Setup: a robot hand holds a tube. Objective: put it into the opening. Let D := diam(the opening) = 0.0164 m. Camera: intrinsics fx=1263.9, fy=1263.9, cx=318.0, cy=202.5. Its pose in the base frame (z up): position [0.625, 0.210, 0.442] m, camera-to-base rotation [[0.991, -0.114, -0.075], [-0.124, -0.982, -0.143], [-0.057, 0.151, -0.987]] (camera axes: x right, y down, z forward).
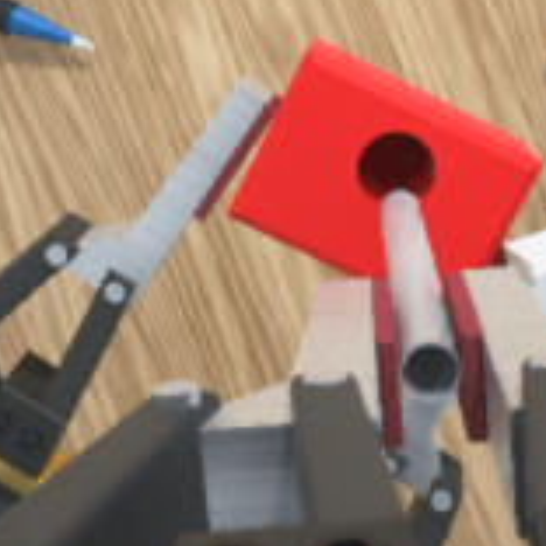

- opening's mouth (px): (396, 170)
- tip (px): (399, 208)
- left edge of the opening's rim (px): (356, 170)
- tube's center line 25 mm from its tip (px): (404, 234)
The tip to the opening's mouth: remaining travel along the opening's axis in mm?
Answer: Hard to tell from nearly end-on: probably 0 to 25 mm. A side view would settle it.
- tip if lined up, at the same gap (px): (397, 178)
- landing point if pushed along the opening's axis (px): (398, 200)
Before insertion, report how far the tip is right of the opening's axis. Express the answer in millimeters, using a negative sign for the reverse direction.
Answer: 0.5
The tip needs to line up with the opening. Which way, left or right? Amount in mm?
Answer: 0.5 mm left
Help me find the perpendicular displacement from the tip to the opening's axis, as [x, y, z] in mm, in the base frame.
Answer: [0.3, 6.2, 0.2]
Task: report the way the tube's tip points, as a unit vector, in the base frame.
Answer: [-0.02, 0.04, -1.00]
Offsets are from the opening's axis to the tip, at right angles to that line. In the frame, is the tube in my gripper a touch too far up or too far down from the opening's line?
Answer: down
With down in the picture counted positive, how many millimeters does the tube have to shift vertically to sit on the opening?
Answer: -6.2 mm
